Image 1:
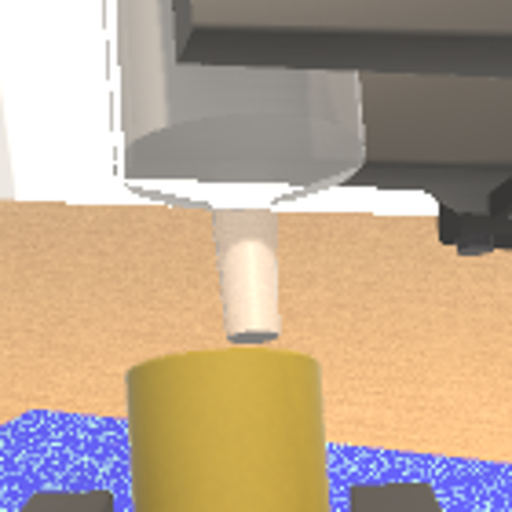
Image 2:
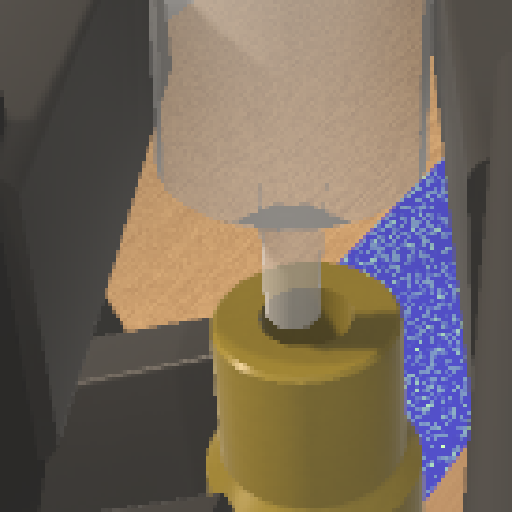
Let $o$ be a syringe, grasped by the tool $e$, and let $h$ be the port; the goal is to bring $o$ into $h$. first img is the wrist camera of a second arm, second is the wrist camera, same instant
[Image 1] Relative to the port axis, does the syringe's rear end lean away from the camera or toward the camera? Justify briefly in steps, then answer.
Leading end at (253,337)
20 mm back along its center line: (236,118)
If it were straight, that would be at (238,114)
The difference has a component of 3.8 px away from the camera
At about 4.16 px/mm, that's 3.8 / 4.16 = 0.9 mm
Its rear end leans asin(0.9 / 20) = 3° that way, so its leading end points toward the camera
=> Away
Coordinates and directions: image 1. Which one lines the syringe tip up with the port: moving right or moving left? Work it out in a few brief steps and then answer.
Leading end at (253,337), port at (222,366)
Gap along the axis ≈ 2.4 mm
Pushed straight in, it lands at (255,364)
Its miss has a component of 32.2 px right
Scale that way ≈ 11.38 px/mm
Offset = 32.2 / 11.38 = 2.8 mm
=> Left
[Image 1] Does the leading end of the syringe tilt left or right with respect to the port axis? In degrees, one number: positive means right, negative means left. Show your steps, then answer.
Leading end at (253,337)
20 mm back along its center line: (236,118)
If it were straight, that would be at (238,114)
The difference has a component of 3.0 px left
At about 11.25 px/mm, that's 3.0 / 11.25 = 0.3 mm
Its rear end leans asin(0.3 / 20) = 1° that way, so its leading end points right
=> 1
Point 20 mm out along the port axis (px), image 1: (208,143)
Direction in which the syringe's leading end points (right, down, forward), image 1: [0.08, 0.99, -0.09]
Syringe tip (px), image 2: (292,312)
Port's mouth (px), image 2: (306,315)
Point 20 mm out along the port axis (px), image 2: (295,117)
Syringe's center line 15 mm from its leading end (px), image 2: (291,161)
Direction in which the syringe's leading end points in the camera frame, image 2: [-0.01, 0.94, 0.34]
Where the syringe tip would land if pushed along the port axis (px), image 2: (293,334)
